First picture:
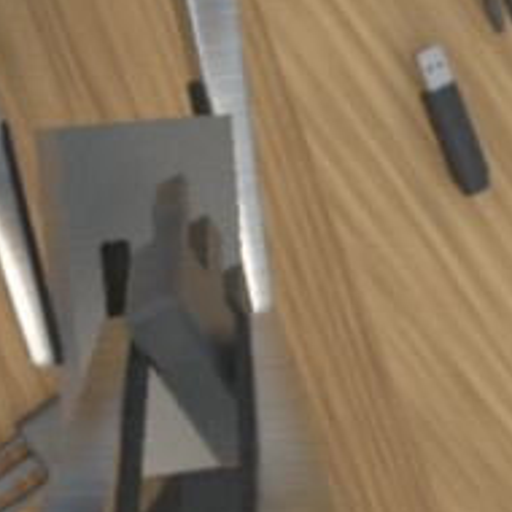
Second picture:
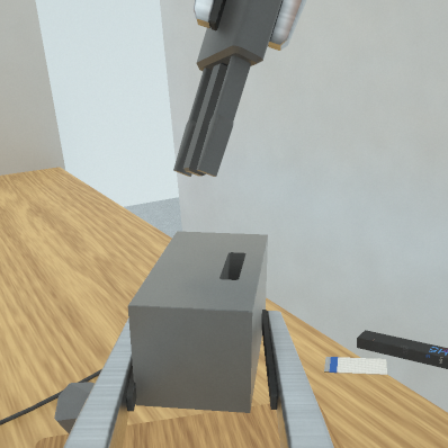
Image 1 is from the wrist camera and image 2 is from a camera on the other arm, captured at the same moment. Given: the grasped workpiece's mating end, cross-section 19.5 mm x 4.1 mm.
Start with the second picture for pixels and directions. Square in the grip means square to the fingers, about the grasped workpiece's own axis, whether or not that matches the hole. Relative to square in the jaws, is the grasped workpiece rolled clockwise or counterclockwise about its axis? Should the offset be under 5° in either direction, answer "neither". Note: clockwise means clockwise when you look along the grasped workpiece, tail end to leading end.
counterclockwise
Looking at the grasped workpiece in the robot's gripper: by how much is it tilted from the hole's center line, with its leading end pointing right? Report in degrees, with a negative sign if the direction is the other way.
-18
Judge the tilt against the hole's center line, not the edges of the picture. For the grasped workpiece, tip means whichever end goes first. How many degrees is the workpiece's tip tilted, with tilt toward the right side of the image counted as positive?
-18°
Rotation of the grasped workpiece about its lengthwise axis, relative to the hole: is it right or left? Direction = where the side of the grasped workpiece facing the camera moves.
right
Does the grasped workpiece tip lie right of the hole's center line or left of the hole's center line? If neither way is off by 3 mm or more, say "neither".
left
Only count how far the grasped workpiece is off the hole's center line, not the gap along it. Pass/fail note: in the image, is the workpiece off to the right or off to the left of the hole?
Off to the left
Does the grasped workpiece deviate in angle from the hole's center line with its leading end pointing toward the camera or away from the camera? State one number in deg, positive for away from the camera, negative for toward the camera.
-19
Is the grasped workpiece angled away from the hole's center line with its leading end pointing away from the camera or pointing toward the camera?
toward
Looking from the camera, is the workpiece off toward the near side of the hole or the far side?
Near side
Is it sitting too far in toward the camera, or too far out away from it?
Too far in toward the camera
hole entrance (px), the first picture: (120, 306)
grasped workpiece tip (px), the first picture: (201, 230)
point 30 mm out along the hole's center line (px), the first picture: (163, 330)
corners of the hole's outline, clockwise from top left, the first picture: (99, 242), (129, 239), (141, 368), (111, 372)
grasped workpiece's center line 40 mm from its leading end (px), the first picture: (200, 384)
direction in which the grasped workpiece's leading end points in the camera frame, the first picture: [-0.02, -0.50, 0.86]
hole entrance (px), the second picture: (233, 265)
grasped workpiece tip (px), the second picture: (193, 173)
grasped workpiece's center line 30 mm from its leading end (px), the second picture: (235, 35)
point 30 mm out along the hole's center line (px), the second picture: (234, 142)
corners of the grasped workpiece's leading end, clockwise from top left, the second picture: (172, 170), (199, 169), (217, 176), (188, 176)
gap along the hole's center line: 25.4 mm
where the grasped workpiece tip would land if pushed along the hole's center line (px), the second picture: (196, 281)
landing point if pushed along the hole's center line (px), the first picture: (161, 220)
